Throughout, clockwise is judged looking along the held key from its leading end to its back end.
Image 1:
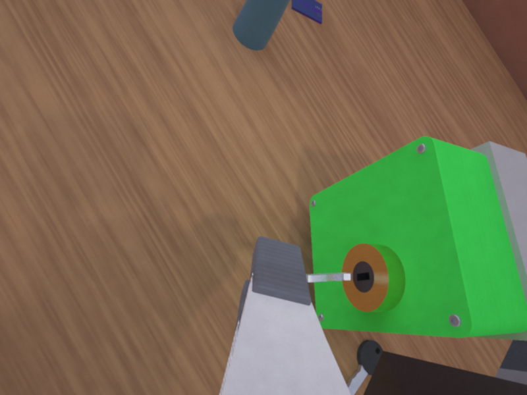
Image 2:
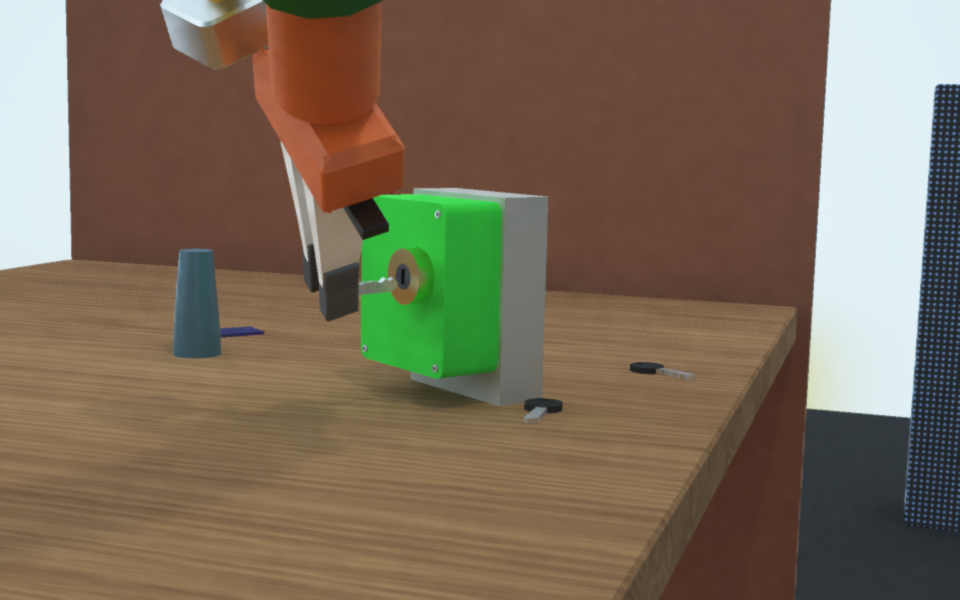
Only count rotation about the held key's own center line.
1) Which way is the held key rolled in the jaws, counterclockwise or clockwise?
clockwise
